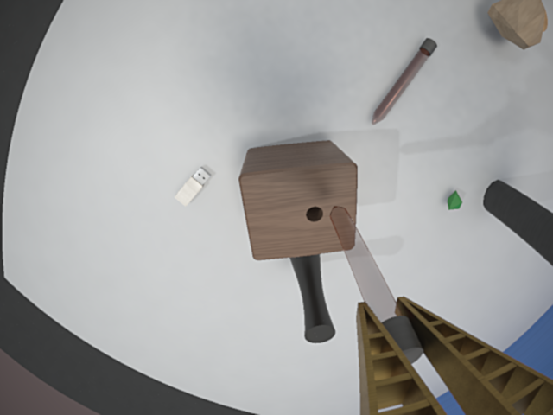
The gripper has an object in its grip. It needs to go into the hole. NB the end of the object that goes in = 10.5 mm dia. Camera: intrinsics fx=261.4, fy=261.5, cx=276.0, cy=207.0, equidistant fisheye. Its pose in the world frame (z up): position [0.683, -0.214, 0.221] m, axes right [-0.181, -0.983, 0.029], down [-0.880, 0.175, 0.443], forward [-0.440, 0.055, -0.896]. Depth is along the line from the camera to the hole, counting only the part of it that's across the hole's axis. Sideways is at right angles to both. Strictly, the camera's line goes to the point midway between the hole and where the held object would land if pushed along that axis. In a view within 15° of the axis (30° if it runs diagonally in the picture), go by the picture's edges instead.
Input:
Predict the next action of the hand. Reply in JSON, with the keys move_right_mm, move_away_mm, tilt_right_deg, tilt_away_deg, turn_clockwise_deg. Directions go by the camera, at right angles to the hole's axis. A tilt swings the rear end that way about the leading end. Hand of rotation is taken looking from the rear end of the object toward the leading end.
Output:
{"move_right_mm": -13.4, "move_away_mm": 9.0, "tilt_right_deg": 0, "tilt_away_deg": 0, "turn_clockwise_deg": 0}
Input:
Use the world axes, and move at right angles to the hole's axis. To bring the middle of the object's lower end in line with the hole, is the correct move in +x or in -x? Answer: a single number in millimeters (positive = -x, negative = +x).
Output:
+12.0
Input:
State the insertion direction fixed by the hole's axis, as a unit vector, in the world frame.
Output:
[0.00, 0.00, -1.00]
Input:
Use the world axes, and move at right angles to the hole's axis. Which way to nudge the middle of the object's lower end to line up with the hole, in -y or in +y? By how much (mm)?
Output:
+y, 10.8 mm
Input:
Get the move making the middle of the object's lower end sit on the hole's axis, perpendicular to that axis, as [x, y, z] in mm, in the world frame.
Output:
[-12.0, 10.8, 0.0]
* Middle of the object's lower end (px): (335, 207)
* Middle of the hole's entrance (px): (314, 214)
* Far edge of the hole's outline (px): (317, 221)
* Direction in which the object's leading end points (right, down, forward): [-0.03, -0.44, 0.90]
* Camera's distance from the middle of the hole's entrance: 17.4 cm
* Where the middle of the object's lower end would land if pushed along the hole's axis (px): (328, 195)
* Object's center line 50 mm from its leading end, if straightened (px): (360, 259)
